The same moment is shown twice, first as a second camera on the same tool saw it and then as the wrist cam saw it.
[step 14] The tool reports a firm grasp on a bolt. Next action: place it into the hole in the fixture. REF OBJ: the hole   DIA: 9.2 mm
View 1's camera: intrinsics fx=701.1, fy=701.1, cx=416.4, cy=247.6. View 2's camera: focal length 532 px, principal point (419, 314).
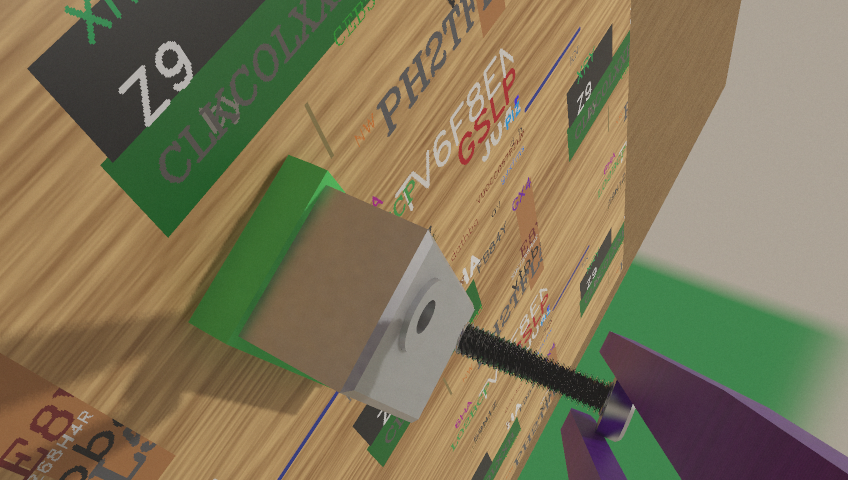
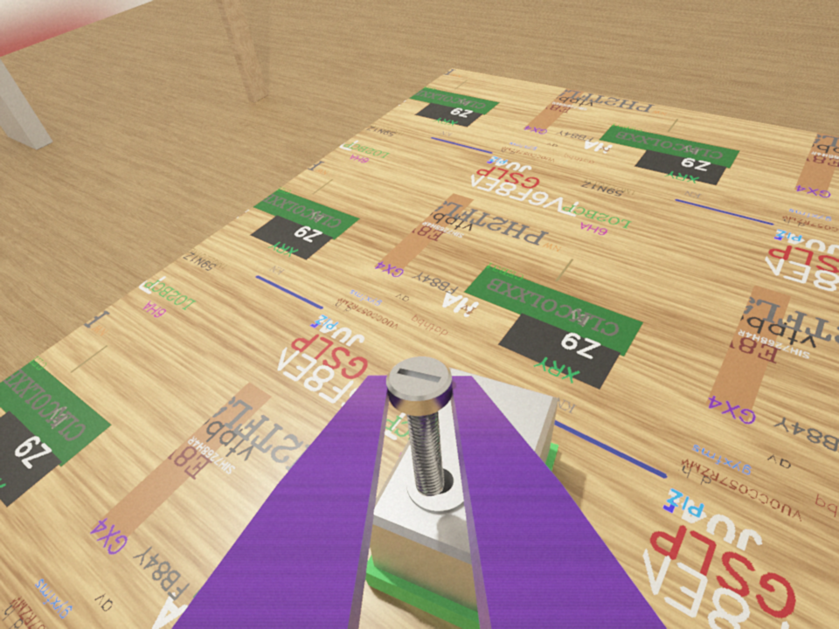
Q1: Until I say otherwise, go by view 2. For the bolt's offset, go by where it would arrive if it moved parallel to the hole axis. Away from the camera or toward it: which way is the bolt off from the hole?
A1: toward

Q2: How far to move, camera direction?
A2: 9.5 mm away from the camera.

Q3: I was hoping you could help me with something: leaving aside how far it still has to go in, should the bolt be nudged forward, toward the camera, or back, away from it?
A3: back

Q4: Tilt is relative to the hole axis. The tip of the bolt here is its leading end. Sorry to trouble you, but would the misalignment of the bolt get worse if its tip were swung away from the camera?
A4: No

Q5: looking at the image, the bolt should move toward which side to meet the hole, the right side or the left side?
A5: the right side
